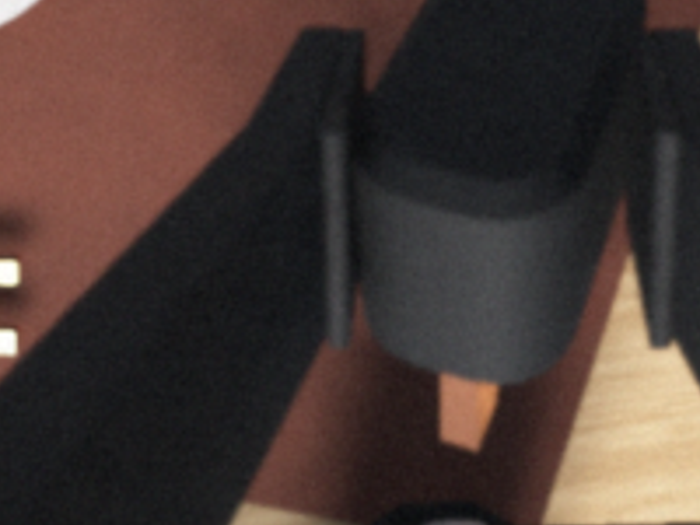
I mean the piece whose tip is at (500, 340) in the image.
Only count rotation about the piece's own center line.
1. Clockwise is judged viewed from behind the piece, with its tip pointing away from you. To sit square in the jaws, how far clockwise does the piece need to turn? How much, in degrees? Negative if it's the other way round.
-19

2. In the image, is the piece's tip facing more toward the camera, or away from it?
Away

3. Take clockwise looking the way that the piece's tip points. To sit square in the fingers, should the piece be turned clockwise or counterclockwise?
Counterclockwise

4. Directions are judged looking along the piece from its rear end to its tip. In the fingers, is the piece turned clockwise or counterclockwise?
Clockwise

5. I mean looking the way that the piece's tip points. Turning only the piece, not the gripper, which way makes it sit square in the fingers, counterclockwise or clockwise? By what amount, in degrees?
Counterclockwise, 19°
